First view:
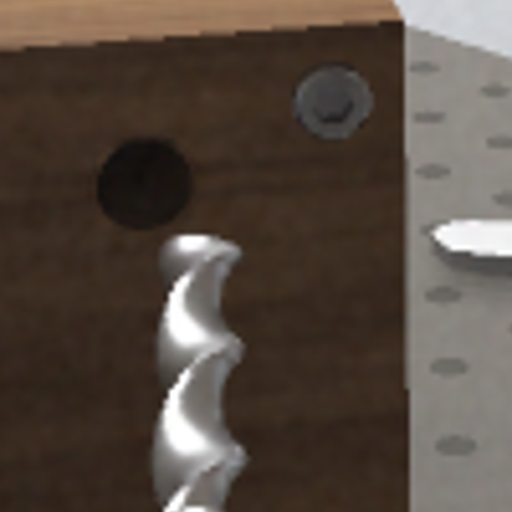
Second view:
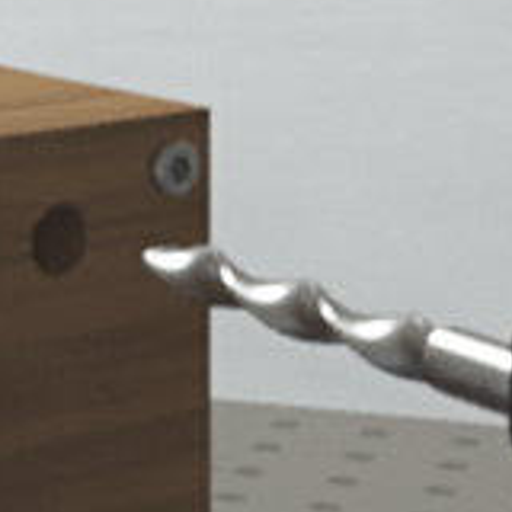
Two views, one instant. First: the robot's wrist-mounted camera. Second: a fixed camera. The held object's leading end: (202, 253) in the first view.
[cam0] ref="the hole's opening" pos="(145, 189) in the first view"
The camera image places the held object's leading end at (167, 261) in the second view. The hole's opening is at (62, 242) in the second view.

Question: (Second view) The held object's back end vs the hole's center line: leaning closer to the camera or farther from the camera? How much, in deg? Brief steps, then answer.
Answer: Leading end at (167, 261)
30 mm back along its center line: (368, 331)
If it were straight, that would be at (402, 324)
The difference has a component of 29.7 px closer to the camera
At about 8.37 px/mm, that's 29.7 / 8.37 = 3.5 mm
Its back end leans asin(3.5 / 30) = 7° that way, so its leading end points farther from the camera
Answer: 7° closer

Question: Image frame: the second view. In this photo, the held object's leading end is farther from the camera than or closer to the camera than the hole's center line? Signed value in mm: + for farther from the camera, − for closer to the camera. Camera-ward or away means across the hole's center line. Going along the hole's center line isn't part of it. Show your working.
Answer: The second view: leading end at (167, 261), hole at (62, 242)
The first view: leading end at (202, 253), hole at (145, 189)
Let g be the gap along the axis, d the offset away from the second view's camera, and s the offset downward in the second view
s ≈ -1.0 mm
In the second view it looks 9.9 mm out along the axis: 0.66 g + 0.76 d = 9.9
In the first view it looks 2.6 mm across the axis (right is positive): 0.86 d - 0.52 s = 2.6
Solving: g = 12.2 mm, d = 2.4 mm
Answer: +2.4

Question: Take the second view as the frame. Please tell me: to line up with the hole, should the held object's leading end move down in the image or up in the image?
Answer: Down

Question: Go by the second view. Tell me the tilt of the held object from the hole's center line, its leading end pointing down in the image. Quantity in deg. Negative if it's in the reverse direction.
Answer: -3
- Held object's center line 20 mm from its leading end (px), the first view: (200, 386)
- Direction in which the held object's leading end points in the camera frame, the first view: [-0.02, -0.32, 0.95]
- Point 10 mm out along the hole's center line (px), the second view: (130, 261)
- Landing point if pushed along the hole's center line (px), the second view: (83, 238)
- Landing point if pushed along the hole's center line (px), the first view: (181, 185)
